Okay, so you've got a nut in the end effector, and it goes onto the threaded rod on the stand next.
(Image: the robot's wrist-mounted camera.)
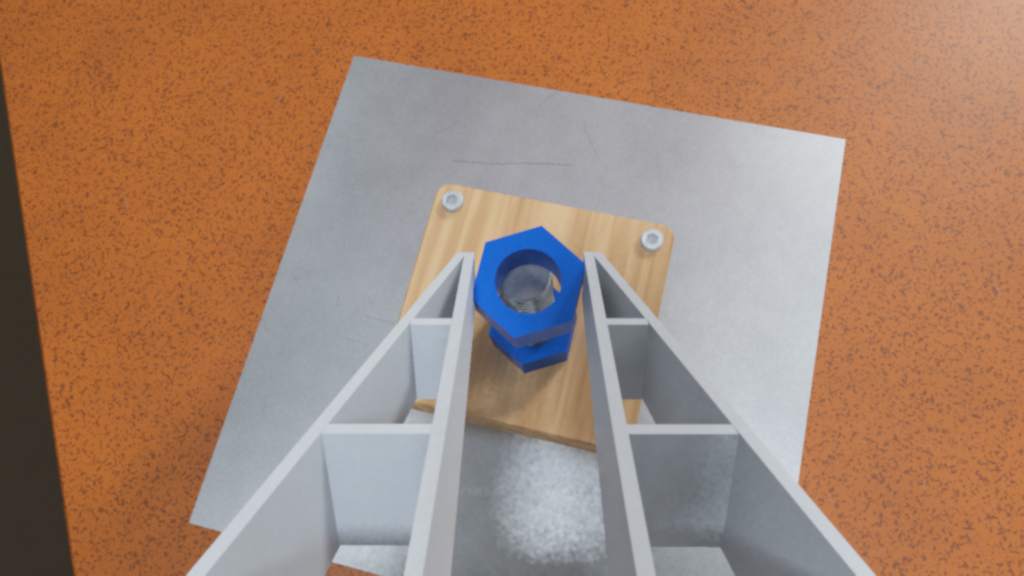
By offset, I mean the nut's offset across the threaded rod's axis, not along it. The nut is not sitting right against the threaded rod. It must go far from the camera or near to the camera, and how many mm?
Far from the camera, by 5 mm.

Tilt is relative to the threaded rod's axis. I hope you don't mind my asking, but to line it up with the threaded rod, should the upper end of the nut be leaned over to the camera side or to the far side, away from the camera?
Far side
